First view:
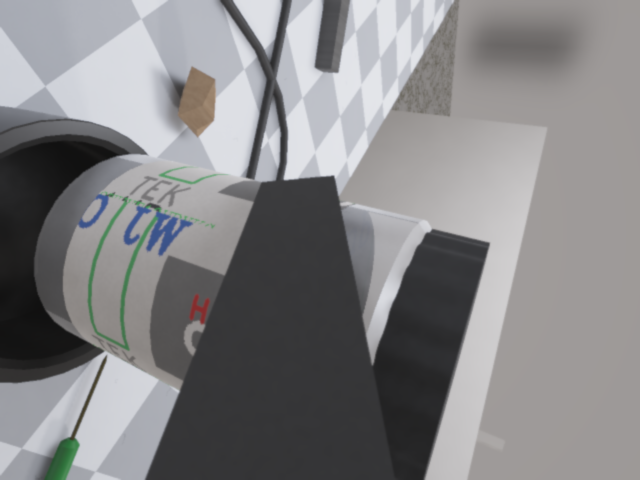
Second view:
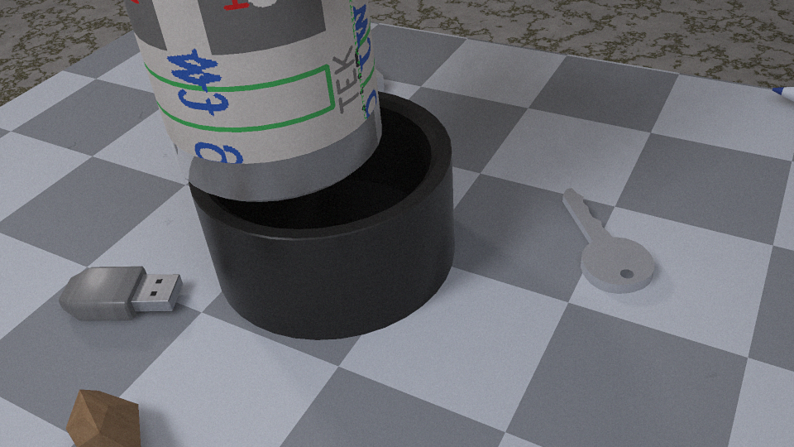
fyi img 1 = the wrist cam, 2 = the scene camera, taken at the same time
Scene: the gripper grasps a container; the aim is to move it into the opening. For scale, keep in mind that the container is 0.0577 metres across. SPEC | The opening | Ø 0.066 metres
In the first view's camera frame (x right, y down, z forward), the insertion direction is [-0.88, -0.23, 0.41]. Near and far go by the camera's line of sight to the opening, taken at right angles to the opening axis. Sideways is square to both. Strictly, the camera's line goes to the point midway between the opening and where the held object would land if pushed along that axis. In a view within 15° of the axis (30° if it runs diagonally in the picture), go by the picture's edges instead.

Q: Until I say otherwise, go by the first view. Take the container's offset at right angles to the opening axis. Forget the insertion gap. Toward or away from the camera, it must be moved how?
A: Toward the camera
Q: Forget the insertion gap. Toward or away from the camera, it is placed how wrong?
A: Too far away from the camera
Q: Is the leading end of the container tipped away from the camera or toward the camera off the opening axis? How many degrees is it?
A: Toward, 1°
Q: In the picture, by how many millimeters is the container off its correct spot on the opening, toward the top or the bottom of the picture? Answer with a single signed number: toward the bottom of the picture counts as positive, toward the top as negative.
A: -8 mm
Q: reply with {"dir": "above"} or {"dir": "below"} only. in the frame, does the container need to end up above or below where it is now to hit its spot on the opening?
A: {"dir": "below"}
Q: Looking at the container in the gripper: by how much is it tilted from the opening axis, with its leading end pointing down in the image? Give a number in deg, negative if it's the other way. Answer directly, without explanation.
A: 0
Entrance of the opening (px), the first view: (76, 253)
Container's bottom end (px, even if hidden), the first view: (128, 245)
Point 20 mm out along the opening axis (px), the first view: (122, 272)
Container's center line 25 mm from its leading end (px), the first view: (188, 268)
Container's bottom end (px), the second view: (281, 144)
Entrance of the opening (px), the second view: (320, 153)
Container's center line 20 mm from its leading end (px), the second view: (267, 80)
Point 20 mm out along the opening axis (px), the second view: (310, 93)
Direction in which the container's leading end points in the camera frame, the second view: [0.08, 0.77, 0.63]
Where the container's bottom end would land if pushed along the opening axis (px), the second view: (286, 167)
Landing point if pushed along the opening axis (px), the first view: (110, 239)
